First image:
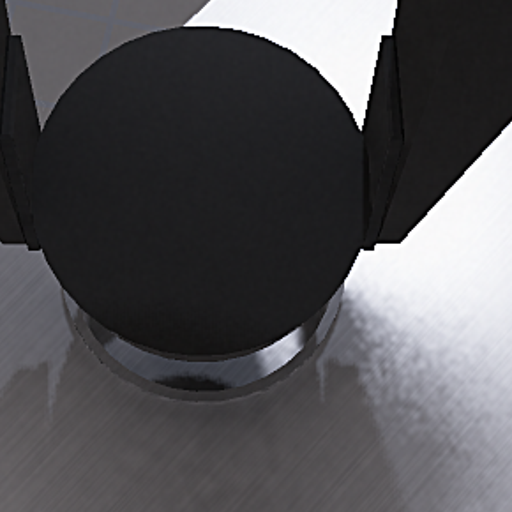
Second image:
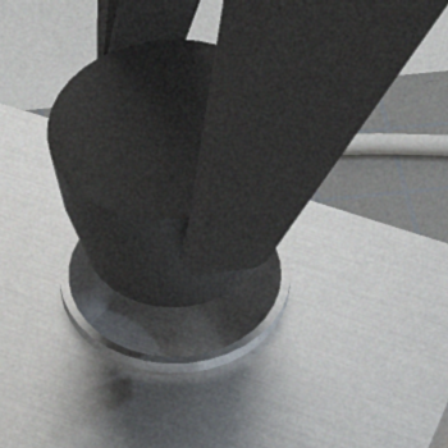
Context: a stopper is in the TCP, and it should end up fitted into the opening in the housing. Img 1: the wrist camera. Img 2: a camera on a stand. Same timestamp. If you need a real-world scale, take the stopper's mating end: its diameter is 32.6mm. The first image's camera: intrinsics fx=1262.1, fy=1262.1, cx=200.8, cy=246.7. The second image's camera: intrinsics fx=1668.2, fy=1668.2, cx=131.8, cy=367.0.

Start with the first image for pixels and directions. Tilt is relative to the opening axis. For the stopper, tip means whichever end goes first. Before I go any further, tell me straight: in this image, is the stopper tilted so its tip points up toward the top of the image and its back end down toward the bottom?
Yes
